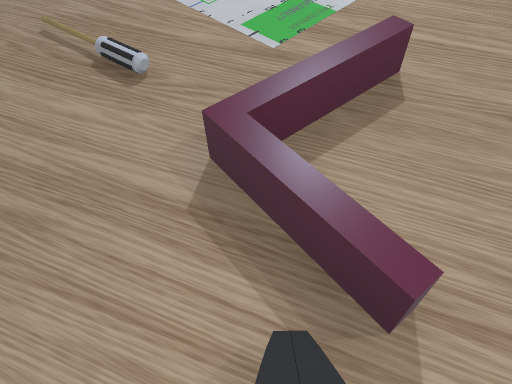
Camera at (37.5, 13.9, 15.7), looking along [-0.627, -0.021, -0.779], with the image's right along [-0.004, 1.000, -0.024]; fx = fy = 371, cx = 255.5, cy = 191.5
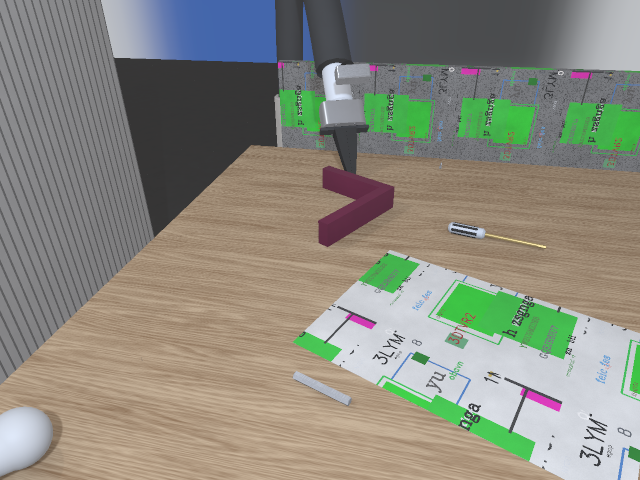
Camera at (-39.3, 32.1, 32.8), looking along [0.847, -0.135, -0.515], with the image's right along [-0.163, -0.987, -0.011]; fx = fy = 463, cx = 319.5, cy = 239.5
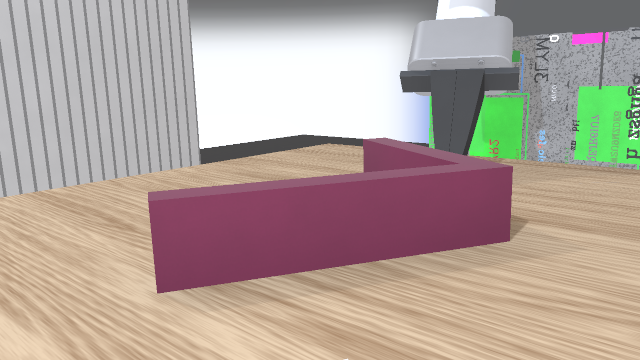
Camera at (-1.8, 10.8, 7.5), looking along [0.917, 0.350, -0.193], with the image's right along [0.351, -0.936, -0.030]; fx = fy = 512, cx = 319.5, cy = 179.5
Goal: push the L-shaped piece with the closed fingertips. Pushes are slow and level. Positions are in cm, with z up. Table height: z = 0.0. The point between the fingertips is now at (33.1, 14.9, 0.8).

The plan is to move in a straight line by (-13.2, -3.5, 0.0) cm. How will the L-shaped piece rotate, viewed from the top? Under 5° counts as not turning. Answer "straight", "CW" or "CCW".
CW

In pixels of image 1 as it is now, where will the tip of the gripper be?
(220, 120)

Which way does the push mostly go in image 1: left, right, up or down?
up

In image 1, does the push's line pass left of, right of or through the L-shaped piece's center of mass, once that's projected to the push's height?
Left of it
